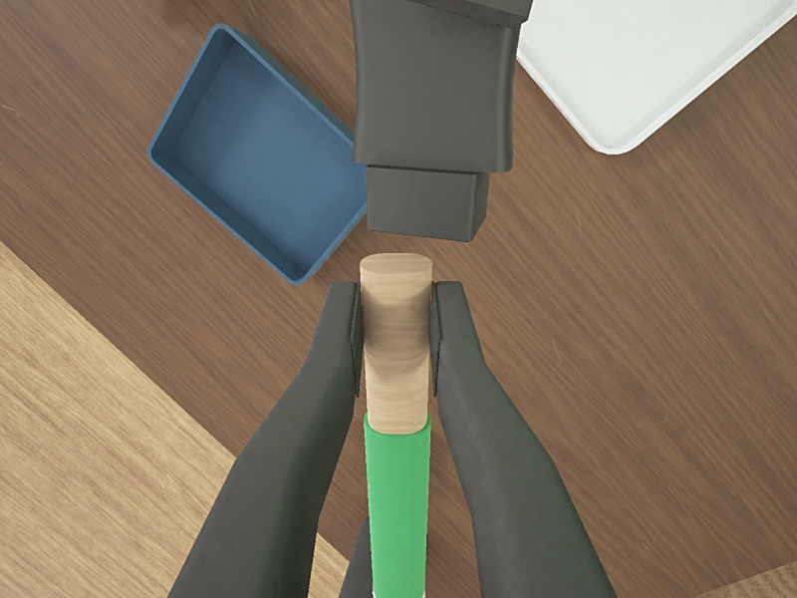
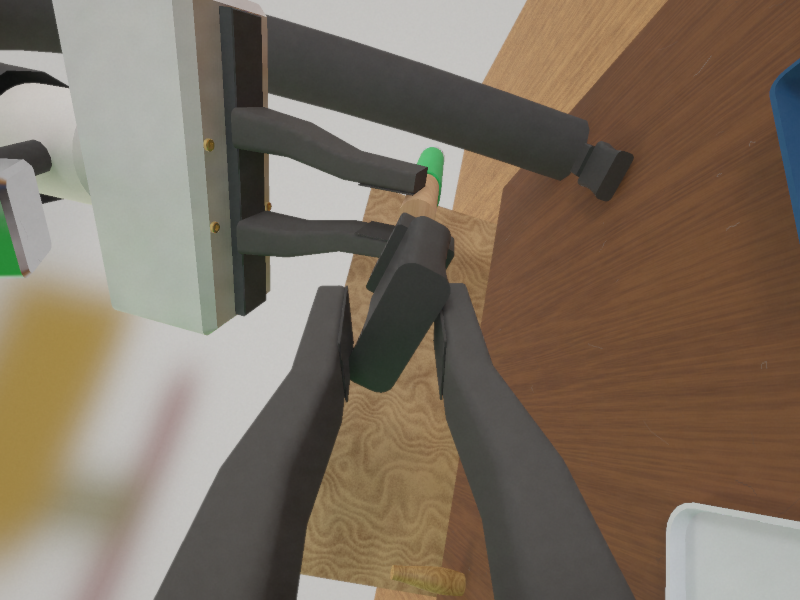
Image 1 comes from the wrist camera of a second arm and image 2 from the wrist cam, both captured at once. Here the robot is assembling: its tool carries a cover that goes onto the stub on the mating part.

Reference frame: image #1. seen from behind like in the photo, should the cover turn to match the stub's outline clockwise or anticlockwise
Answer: anticlockwise
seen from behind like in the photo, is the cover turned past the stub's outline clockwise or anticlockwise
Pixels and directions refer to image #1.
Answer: clockwise
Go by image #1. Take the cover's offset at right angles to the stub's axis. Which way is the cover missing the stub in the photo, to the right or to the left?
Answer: It's missing it to the right.
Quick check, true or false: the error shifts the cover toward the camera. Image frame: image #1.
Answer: False
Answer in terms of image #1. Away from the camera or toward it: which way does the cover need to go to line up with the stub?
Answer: toward
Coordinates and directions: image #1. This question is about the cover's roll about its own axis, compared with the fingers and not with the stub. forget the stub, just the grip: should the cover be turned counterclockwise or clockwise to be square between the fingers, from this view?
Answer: counterclockwise
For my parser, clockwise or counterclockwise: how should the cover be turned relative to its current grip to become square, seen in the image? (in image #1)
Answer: counterclockwise
